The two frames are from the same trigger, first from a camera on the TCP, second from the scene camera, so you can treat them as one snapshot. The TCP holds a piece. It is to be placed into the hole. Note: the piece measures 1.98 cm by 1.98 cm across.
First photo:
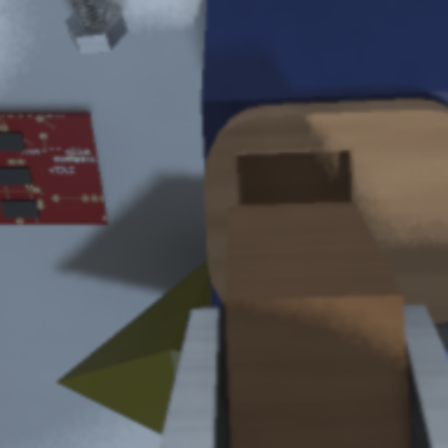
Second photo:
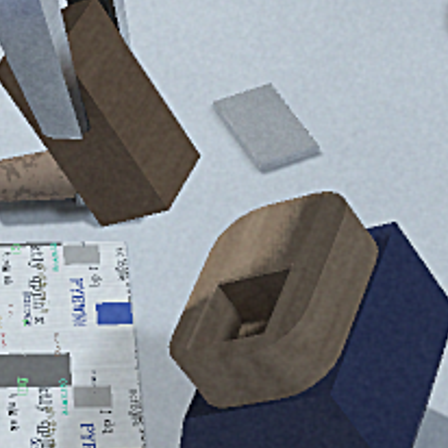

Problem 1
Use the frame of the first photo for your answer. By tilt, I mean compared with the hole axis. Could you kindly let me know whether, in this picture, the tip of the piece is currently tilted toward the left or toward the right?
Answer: The tip is tilted toward the left.
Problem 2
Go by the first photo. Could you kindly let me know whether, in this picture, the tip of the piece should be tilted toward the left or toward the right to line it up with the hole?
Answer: The tip should be tilted toward the right.
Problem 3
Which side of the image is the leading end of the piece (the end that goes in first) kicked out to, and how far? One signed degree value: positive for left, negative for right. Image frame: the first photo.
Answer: 4°
